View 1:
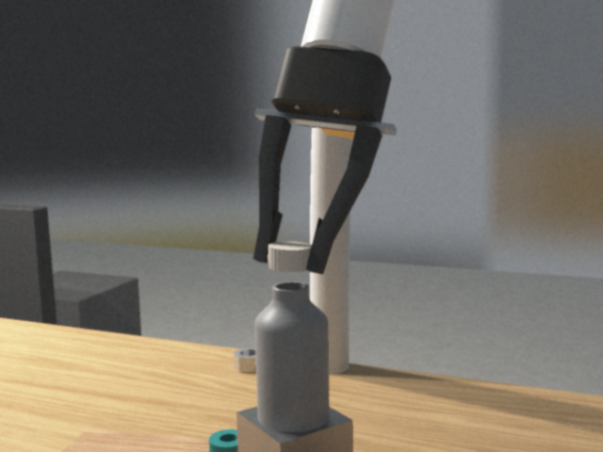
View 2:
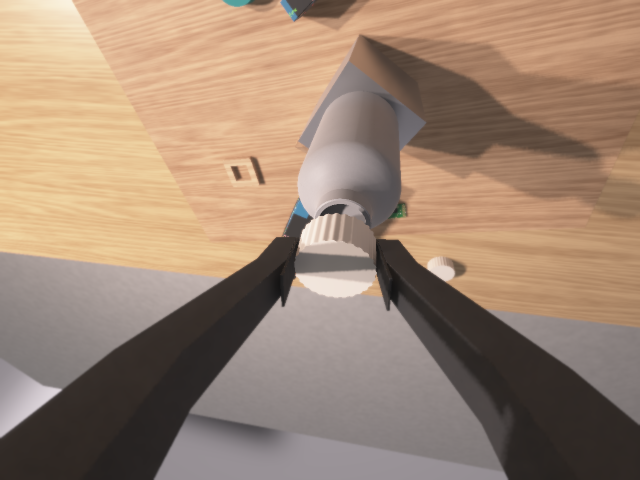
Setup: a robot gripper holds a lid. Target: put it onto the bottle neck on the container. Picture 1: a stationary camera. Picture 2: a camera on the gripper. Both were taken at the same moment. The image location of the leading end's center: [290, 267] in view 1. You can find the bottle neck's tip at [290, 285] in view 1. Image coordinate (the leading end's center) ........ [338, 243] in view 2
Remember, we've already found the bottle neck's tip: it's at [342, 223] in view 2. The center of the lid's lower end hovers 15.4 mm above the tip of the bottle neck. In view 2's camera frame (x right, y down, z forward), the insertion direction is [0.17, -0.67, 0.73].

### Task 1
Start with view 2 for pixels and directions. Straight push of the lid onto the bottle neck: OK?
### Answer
Yes. It's lined up and straight, so guide it straight on.
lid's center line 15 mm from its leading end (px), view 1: [290, 248]
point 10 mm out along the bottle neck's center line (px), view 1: [290, 273]
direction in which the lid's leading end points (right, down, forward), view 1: [-0.02, 0.99, 0.17]
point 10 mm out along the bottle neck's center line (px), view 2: [339, 236]
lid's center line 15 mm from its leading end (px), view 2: [335, 267]
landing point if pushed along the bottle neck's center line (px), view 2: [341, 223]
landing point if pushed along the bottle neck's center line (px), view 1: [290, 285]

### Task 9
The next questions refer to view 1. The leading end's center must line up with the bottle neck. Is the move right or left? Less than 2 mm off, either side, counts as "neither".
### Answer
neither

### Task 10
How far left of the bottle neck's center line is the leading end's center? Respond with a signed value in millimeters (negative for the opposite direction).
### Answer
0.0
